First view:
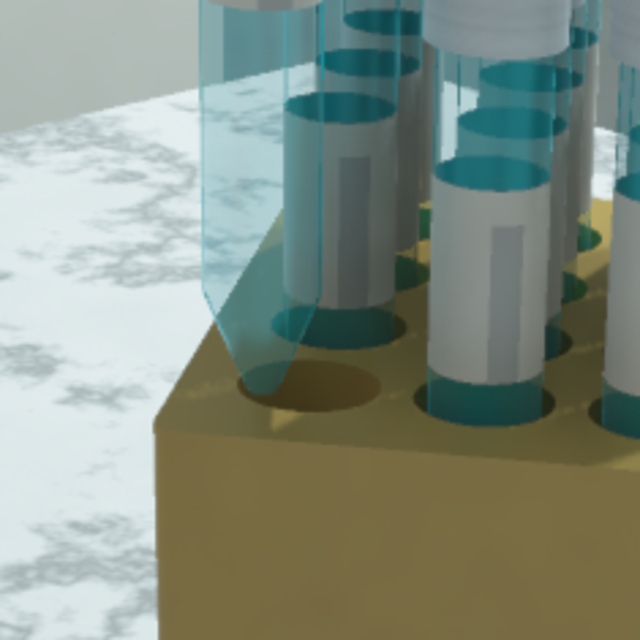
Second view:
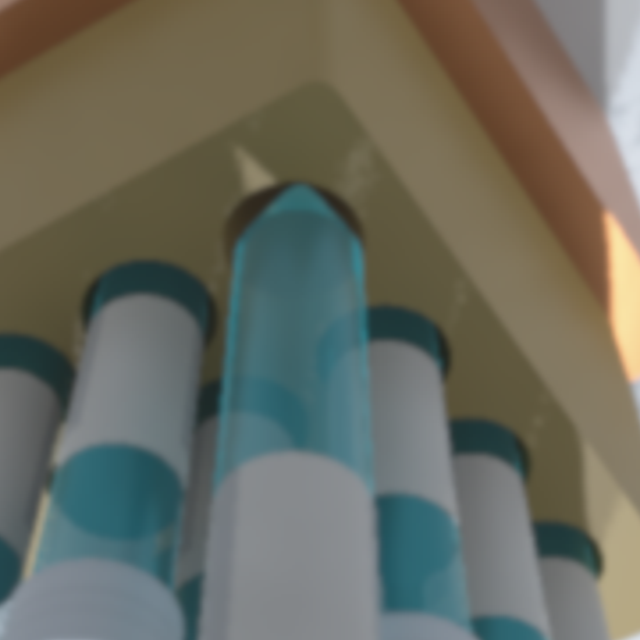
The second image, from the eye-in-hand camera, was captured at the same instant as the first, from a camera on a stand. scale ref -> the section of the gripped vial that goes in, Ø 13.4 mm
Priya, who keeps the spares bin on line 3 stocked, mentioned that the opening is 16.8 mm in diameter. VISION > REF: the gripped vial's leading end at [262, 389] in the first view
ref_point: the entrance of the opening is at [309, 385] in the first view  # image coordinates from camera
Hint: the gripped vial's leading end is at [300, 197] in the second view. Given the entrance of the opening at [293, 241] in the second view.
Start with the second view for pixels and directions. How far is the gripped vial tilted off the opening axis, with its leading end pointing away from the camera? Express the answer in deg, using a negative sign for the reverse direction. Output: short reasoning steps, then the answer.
Leading end at [300, 197]
50 mm back along its center line: [292, 550]
If it were straight, that would be at [292, 550]
The difference has a component of 0.0 px nearer to the camera
At about 9.07 px/mm, that's 0.0 / 9.07 = 0.0 mm
Its rear end leans asin(0.0 / 50) = 0° that way
So: 0
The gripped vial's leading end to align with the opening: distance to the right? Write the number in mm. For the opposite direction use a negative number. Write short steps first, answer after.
Leading end at [300, 197], opening at [293, 241]
Gap along the axis ≈ 1.2 mm
Pushed straight in, it lands at [300, 191]
Its miss has a component of 5.7 px to the right
Scale that way ≈ 8.62 px/mm
Offset = 5.7 / 8.62 = 0.7 mm
So: -0.7
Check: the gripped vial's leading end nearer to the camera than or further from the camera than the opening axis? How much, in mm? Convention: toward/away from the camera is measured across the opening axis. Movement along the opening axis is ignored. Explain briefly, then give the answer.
The second view: leading end at [300, 197], opening at [293, 241]
The first view: leading end at [262, 389], opening at [309, 385]
Let g be the gap along the axis, d the offset away from the second view's camera, and s the offset to the right in the second view
s ≈ 0.7 mm
In the second view it looks -5.0 mm out along the axis: 0.59 g + 0.81 d = -5.0
In the first view it looks -0.6 mm out along the axis: 0.93 g + 0.27 d + 0.25 s = -0.6
Solving: g = 1.2 mm, d = -7.1 mm
So: Nearer, 7.1 mm
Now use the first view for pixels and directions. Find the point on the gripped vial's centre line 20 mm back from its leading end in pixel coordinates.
[262, 224]
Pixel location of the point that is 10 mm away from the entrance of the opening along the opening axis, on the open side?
[310, 305]
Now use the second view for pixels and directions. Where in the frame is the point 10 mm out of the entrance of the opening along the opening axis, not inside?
[291, 296]
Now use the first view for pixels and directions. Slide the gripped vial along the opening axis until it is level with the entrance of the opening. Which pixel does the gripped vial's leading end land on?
[262, 399]
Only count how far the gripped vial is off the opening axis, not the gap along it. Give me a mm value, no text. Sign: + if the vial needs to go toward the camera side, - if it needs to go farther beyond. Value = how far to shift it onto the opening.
-4.6
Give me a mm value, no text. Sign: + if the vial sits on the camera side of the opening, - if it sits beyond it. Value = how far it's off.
4.6
